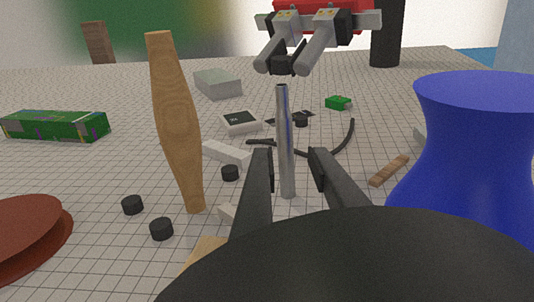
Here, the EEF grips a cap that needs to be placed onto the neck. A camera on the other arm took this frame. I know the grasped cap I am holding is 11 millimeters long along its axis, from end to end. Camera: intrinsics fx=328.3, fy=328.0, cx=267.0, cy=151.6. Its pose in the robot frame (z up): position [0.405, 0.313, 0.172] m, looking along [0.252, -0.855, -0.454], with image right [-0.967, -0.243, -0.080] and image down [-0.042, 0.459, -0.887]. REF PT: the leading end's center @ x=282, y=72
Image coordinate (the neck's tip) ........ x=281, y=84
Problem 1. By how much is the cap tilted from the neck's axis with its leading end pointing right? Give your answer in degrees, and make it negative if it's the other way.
-2.9
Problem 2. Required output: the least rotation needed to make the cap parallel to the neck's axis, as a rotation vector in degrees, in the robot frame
[2, 3, 0]
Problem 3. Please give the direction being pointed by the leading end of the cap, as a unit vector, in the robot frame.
[0.06, -0.03, -1.00]
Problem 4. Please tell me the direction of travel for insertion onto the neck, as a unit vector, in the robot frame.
[0.00, 0.00, -1.00]
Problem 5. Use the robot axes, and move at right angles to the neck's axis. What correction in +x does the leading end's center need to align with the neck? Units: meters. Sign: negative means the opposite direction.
+0.0007
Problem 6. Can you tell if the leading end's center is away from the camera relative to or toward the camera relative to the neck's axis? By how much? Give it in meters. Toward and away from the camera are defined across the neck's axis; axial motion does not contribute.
Can't tell exactly from this view: somewhere between 0.0080 m toward and 0.0040 m away. I'd look again from closer, or from another side.
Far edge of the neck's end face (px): x=281, y=82
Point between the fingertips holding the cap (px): x=279, y=69
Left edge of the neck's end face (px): x=274, y=85
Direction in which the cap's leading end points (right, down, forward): [0.03, 0.87, 0.49]
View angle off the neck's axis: 74.4°
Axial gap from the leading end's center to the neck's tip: 0.0089 m
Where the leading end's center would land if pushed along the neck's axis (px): x=282, y=83
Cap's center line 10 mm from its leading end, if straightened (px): x=281, y=59
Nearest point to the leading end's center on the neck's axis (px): x=280, y=73
